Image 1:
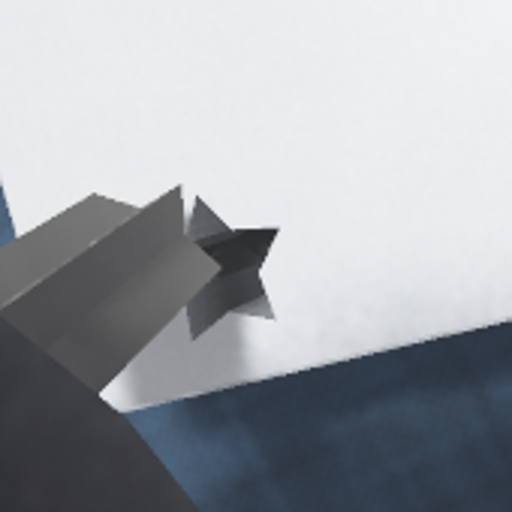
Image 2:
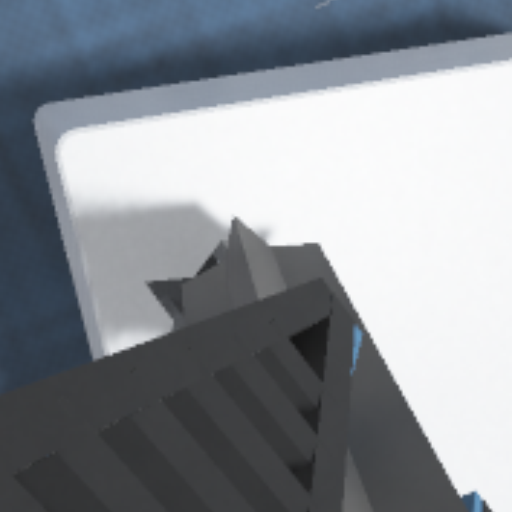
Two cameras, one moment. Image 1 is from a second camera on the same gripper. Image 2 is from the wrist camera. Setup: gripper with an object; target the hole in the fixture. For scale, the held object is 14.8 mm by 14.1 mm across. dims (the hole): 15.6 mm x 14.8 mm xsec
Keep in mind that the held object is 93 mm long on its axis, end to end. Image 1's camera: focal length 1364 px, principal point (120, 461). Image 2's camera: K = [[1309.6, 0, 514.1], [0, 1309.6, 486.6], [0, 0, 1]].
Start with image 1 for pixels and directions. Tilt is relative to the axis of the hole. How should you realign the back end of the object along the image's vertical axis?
Tilt it up
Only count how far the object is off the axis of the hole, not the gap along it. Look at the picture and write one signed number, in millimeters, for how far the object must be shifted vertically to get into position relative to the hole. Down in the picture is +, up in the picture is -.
+4 mm
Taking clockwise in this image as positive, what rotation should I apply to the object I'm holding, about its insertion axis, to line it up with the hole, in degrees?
+26°
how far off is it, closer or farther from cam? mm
farther, 4 mm
